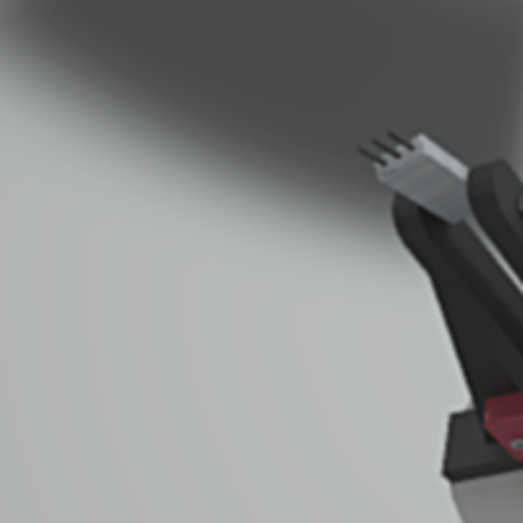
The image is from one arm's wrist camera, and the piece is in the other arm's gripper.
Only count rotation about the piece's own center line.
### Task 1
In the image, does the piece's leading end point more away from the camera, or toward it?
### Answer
Toward
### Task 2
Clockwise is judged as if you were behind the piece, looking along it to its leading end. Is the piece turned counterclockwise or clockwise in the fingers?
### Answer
Clockwise
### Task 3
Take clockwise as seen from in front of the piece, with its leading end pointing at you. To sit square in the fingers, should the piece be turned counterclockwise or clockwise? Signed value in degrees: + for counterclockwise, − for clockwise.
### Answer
-12
